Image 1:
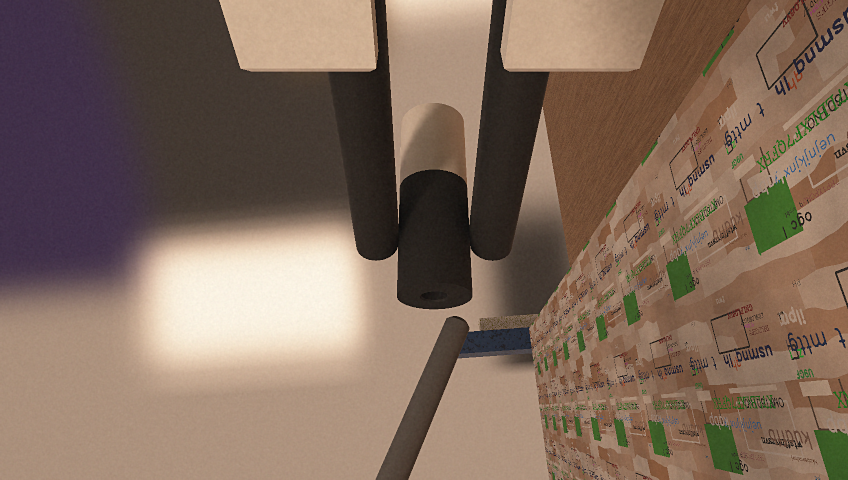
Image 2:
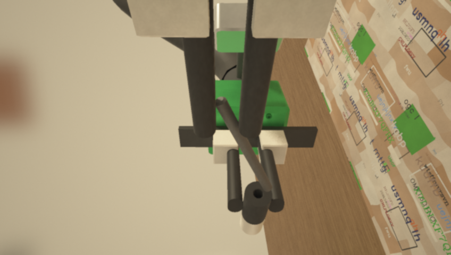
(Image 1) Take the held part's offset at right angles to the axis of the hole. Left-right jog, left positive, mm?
5.3 mm
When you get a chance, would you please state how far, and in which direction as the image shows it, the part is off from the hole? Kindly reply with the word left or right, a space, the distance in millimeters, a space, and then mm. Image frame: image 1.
right 5.3 mm
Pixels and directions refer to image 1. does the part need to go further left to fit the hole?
yes
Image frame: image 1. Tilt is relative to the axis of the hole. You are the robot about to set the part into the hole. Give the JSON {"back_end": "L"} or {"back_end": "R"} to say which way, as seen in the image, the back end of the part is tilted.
{"back_end": "L"}
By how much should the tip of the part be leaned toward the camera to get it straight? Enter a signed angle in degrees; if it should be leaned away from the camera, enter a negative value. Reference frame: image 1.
7°
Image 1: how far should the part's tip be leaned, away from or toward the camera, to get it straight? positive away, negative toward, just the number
-7°
